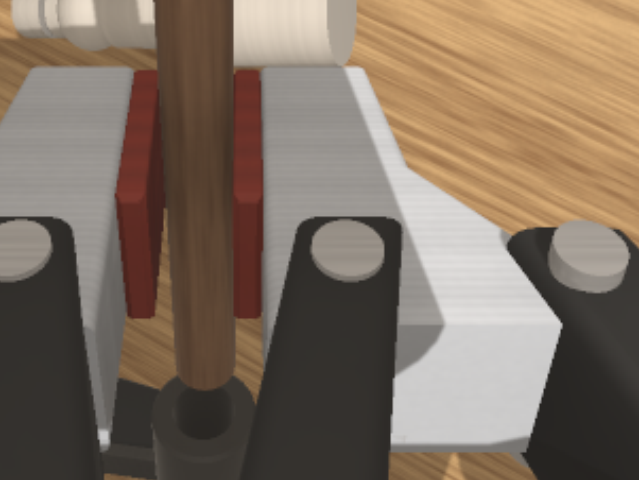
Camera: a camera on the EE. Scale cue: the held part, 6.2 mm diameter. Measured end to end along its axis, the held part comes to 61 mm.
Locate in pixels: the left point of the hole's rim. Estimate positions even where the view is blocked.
x=173, y=412

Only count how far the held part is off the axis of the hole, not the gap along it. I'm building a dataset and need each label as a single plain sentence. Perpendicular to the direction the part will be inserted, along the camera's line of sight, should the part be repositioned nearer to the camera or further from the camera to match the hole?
It should be repositioned nearer to the camera.

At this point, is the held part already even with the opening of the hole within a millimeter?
no

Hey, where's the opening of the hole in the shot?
x=203, y=410

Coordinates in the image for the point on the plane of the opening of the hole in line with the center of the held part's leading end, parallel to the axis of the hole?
x=206, y=394

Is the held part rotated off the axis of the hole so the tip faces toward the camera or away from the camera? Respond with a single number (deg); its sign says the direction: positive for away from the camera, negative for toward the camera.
0

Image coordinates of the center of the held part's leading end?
x=205, y=365

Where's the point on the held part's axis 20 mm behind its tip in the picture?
x=201, y=230
